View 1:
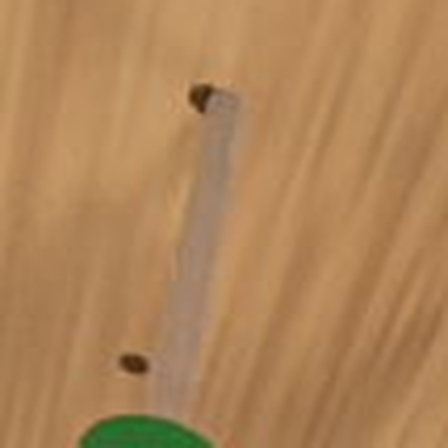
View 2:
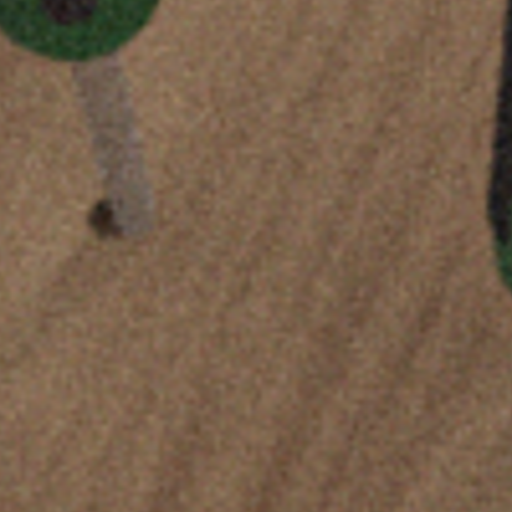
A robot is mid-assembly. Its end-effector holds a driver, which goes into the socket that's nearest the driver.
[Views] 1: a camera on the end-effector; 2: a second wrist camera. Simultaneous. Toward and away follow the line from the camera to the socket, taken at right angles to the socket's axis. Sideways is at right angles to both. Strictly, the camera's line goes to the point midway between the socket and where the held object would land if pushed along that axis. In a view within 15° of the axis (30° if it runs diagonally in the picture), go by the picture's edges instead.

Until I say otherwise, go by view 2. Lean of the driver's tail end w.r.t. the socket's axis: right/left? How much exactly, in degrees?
0.7° right
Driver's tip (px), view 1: [227, 102]
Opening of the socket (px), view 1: [206, 99]
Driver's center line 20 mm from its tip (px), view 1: [200, 236]
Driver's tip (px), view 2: [135, 218]
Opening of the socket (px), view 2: [109, 218]
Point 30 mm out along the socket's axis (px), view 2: [62, 75]
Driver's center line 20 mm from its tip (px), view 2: [112, 129]
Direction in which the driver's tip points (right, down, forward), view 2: [0.02, 0.06, 1.00]
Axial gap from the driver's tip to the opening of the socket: 0 mm
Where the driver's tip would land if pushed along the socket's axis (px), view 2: [135, 218]
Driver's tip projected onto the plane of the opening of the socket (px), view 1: [227, 101]
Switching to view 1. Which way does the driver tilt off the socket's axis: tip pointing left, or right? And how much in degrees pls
0.9° left
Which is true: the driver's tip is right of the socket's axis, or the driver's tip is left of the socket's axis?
Right
